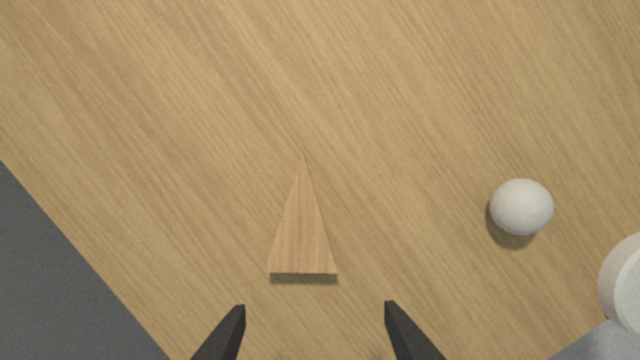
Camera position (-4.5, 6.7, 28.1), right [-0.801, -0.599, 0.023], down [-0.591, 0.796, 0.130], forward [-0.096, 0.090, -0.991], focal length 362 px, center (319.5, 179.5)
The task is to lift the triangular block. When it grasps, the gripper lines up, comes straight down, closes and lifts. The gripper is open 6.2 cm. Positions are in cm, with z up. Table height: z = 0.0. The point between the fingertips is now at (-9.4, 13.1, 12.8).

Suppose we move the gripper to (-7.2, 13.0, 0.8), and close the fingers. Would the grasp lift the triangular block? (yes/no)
yes

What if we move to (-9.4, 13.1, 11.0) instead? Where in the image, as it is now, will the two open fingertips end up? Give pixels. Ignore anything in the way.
(252, 296) and (376, 293)

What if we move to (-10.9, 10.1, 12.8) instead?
(312, 283) and (450, 279)
